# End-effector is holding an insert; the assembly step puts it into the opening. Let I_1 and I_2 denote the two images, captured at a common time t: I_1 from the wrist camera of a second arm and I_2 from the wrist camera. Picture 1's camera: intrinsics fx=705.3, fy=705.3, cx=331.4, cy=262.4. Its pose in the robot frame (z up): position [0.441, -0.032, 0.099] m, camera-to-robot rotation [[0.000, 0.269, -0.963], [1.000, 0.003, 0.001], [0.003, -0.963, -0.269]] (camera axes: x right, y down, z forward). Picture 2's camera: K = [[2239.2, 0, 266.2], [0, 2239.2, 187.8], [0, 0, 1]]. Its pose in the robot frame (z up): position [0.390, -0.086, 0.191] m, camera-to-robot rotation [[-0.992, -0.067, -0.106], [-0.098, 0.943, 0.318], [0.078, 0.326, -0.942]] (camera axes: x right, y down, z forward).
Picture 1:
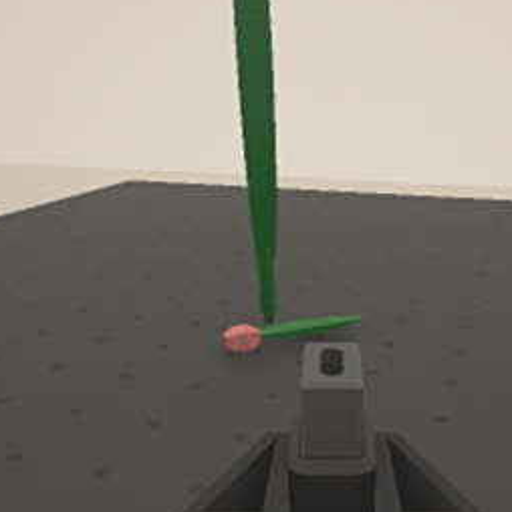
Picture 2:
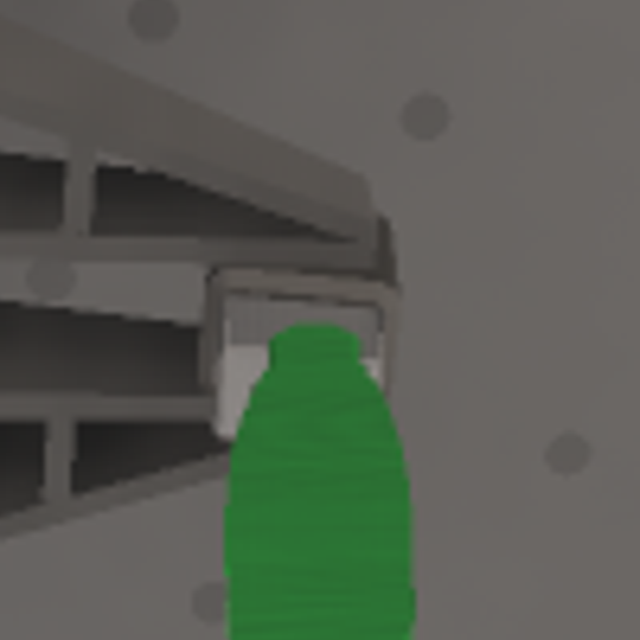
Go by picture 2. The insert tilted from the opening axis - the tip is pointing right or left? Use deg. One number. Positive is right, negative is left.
0
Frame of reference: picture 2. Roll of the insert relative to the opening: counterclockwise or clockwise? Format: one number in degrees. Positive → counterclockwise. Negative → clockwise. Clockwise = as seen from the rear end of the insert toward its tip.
+7
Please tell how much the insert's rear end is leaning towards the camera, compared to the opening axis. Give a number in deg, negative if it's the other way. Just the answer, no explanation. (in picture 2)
+1
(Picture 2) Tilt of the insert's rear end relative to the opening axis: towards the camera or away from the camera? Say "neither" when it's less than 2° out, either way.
neither
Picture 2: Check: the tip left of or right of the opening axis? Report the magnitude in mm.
1 mm right
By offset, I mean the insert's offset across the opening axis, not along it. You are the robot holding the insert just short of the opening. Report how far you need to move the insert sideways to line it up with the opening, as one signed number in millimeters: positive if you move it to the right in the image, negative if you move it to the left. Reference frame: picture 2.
-1 mm
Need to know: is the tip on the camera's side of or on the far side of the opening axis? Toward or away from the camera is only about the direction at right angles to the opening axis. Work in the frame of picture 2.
camera's side
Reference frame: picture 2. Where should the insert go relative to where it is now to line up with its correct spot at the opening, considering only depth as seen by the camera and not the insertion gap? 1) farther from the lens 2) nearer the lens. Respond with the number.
1
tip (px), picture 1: x=268, y=317
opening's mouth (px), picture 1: x=331, y=361
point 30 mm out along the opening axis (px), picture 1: x=331, y=61
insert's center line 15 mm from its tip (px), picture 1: x=260, y=172
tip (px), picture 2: x=314, y=332
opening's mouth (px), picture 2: x=298, y=400
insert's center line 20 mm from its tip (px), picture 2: x=317, y=482
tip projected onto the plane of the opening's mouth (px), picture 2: x=314, y=301
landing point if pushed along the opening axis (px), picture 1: x=270, y=360
